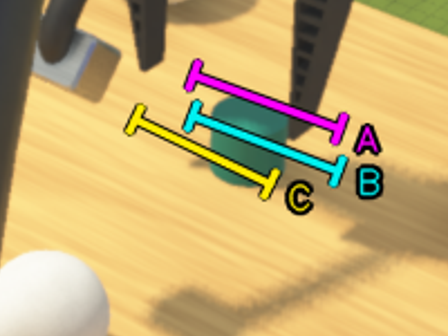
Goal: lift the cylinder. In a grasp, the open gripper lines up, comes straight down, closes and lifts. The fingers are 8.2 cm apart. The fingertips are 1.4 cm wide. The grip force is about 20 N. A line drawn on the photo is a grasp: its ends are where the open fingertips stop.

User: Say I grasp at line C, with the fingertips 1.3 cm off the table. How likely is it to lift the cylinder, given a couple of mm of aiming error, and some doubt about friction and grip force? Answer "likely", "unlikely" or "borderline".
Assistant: unlikely
